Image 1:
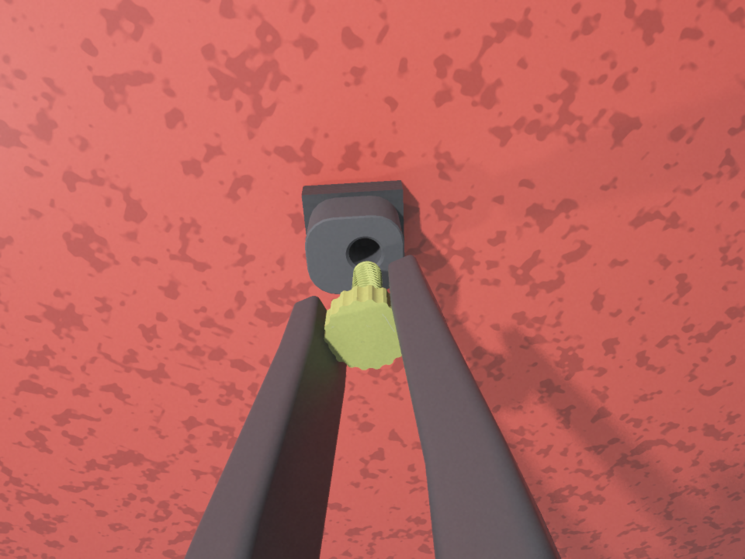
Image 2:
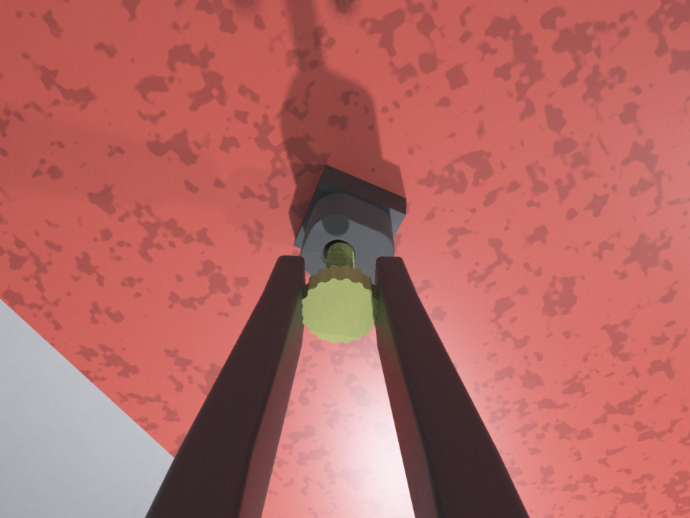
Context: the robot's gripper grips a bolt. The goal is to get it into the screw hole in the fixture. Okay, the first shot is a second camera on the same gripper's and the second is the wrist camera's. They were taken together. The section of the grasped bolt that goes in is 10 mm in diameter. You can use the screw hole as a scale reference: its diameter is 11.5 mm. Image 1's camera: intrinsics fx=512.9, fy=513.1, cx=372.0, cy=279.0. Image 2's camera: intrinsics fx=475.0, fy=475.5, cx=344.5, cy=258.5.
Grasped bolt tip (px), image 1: (367, 273)
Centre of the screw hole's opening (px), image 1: (365, 254)
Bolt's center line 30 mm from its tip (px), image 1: (366, 322)
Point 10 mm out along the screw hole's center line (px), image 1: (365, 266)
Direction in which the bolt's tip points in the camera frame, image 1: [0.00, -0.49, 0.87]
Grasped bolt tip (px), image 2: (340, 253)
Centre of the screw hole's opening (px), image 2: (337, 254)
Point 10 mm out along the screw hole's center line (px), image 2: (336, 267)
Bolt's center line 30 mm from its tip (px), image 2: (339, 299)
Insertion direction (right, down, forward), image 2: [0.03, -0.50, 0.87]
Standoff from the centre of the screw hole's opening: 6.8 mm
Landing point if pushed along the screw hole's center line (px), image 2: (341, 245)
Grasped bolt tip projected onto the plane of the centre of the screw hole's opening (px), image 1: (366, 264)
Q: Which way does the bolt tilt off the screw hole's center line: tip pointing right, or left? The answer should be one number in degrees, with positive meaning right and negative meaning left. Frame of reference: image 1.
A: 2
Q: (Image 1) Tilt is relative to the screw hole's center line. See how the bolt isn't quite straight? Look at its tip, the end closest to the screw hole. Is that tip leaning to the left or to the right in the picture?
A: Right
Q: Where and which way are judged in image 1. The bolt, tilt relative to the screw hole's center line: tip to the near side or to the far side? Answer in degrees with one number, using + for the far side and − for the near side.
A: -2
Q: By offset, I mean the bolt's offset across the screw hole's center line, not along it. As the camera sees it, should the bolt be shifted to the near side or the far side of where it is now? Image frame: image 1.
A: the near side
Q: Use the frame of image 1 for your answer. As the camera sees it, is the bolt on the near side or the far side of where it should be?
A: the far side
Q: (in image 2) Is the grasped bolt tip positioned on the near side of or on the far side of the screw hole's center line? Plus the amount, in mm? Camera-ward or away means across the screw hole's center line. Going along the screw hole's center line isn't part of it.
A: Near side, 4.0 mm
